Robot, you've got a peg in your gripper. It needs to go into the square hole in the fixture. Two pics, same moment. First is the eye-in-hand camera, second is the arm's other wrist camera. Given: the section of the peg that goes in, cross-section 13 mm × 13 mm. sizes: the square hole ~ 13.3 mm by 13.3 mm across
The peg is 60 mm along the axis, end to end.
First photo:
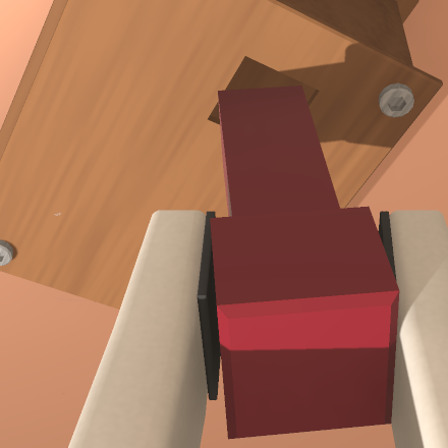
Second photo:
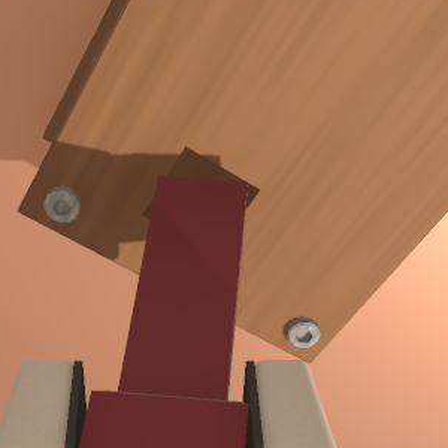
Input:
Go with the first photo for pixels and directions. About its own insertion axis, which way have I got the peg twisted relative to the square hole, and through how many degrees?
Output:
Counterclockwise, through 30.0 degrees.
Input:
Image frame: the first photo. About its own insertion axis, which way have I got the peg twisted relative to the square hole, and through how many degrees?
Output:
Counterclockwise, through 30.0 degrees.
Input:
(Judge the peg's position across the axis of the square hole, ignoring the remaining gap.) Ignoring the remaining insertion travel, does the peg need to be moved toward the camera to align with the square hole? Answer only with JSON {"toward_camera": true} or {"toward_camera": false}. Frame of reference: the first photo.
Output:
{"toward_camera": true}
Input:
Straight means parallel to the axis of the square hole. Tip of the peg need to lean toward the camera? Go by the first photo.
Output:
Yes
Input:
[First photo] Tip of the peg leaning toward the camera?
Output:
No
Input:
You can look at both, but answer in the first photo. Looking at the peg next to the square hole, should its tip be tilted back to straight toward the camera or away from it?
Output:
Its tip should be tilted back toward the camera.
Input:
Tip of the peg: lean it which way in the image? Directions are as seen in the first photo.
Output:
Right
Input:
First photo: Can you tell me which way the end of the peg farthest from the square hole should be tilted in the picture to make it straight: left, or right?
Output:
Left
